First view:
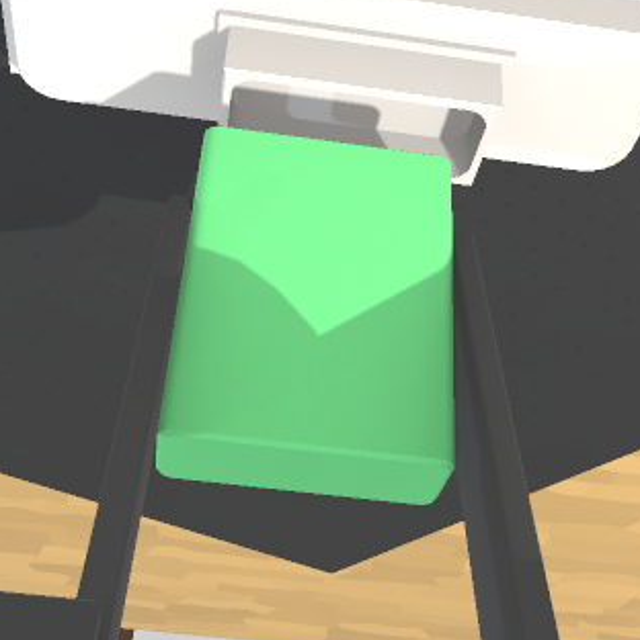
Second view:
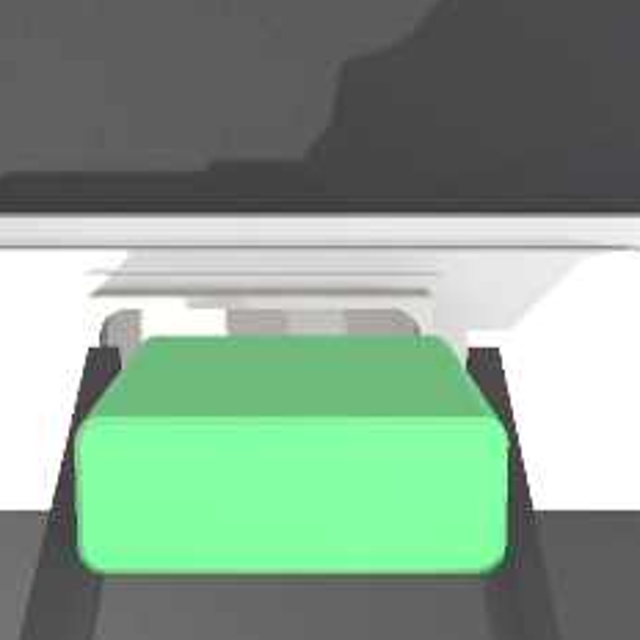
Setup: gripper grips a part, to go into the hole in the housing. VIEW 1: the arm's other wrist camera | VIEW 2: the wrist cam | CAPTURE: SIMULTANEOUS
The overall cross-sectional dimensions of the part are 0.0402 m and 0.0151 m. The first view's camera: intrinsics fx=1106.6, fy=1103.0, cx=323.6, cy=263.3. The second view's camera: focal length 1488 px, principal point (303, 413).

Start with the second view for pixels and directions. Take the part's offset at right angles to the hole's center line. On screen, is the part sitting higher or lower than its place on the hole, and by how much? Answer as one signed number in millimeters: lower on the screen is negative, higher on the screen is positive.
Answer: -0.7 mm
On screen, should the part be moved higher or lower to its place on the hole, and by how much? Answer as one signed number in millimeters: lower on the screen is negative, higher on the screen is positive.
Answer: +0.7 mm
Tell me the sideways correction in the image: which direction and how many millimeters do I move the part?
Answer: Left, 4.7 mm
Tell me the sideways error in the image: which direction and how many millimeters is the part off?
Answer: Right, 4.7 mm
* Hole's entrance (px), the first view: (354, 131)
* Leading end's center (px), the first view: (324, 167)
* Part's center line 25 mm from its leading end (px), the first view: (315, 294)
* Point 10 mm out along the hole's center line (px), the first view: (352, 176)
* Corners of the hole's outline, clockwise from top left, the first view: (232, 77), (491, 113), (465, 180), (225, 148)
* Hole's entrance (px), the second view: (260, 375)
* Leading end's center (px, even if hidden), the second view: (294, 393)
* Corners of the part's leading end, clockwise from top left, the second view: (142, 339), (446, 339), (444, 445), (144, 445)
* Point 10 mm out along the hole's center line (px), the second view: (257, 388)
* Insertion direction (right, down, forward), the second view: [0.00, -0.19, 0.98]
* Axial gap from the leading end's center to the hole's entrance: 9.5 mm
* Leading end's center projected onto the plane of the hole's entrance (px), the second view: (295, 380)
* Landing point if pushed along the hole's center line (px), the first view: (327, 125)
